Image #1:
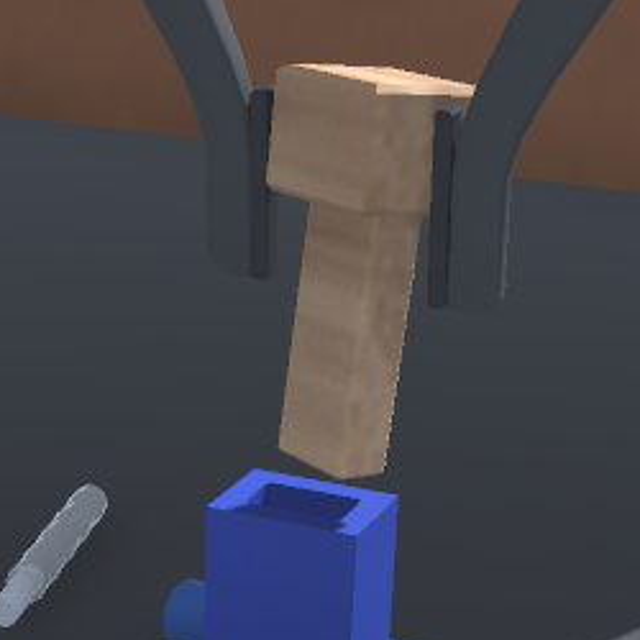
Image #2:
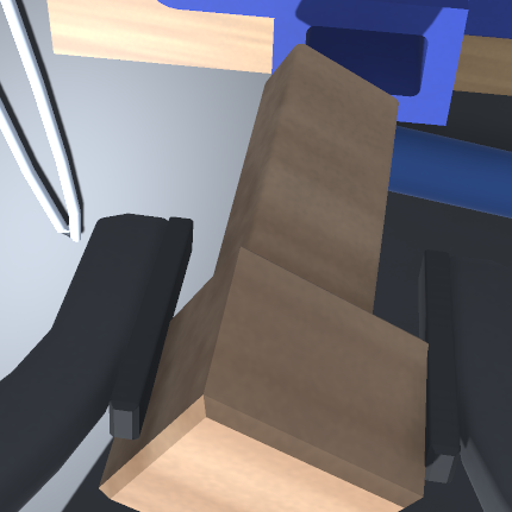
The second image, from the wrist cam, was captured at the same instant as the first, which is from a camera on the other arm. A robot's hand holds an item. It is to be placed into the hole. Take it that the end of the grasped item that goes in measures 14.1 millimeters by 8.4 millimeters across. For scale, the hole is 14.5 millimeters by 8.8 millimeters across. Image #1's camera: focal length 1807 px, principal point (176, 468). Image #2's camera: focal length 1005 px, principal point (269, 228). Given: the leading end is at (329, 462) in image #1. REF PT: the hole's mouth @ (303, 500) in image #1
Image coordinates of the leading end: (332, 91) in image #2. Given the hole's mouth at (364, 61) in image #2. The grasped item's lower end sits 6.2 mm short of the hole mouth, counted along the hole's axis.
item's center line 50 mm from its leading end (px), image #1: (380, 99)
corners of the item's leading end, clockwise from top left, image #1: (280, 450), (320, 446), (380, 474), (339, 479)
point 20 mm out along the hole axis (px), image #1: (309, 365)
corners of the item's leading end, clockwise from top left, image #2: (301, 43), (395, 99), (360, 135), (269, 83)
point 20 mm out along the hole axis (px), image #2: (357, 164)
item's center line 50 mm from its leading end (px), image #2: (257, 469)
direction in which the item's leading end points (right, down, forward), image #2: [0.17, -0.72, 0.67]
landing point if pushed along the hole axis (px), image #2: (335, 62)
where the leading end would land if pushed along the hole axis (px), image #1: (327, 504)
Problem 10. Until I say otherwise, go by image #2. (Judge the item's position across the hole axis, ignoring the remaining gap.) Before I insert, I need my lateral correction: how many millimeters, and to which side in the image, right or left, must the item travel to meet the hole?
3.5 mm, right
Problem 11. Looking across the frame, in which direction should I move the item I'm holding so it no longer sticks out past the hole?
To the right.
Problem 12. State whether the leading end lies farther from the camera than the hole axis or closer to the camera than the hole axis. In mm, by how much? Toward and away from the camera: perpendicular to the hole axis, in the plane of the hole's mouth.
farther, 0.3 mm
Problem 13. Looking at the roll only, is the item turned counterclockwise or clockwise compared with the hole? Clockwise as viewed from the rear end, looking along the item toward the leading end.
clockwise
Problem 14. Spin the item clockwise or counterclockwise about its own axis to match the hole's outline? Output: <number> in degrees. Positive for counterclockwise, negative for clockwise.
29
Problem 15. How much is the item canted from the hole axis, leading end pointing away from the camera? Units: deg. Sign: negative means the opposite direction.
-5
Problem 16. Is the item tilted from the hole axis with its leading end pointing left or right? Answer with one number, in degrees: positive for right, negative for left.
3
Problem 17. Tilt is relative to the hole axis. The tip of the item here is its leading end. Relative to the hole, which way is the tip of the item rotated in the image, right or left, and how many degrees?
Right, 3 degrees
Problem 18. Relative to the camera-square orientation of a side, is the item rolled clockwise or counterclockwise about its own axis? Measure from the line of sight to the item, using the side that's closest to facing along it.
clockwise
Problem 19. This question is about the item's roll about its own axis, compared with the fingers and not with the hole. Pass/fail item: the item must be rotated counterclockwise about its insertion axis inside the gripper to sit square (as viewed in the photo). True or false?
True
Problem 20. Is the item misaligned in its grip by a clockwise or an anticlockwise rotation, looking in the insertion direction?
Clockwise
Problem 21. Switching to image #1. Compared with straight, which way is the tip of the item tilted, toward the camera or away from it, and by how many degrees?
Toward the camera, 3°
